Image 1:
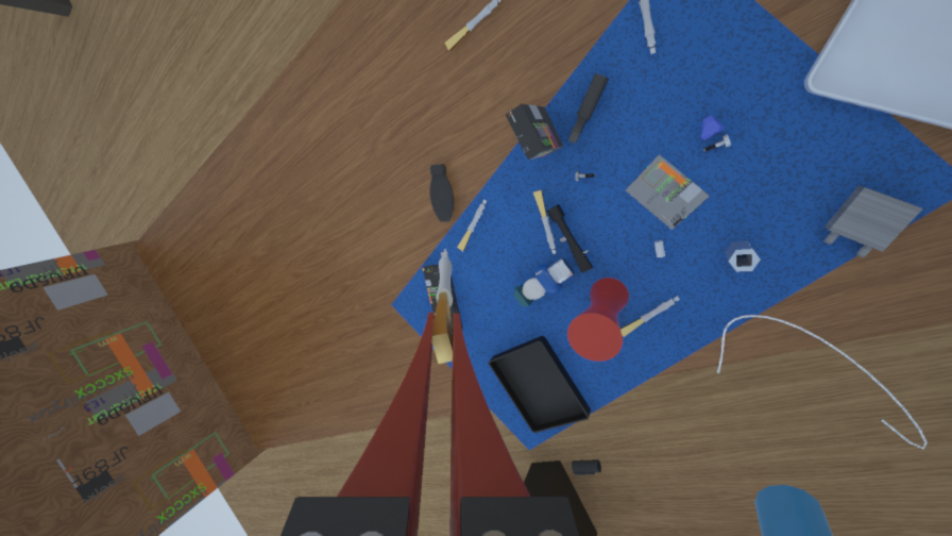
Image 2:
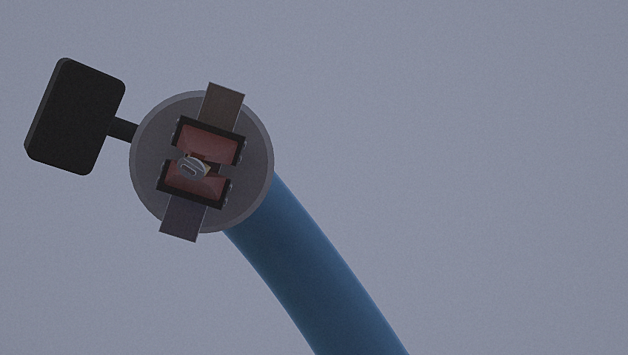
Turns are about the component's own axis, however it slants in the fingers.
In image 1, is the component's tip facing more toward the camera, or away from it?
Away
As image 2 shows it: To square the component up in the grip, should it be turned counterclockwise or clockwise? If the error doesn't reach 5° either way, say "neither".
Counterclockwise
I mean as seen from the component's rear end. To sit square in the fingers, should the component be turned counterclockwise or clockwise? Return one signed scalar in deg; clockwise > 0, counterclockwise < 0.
16
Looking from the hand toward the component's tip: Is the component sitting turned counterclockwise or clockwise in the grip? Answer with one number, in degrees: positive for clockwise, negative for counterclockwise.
-16
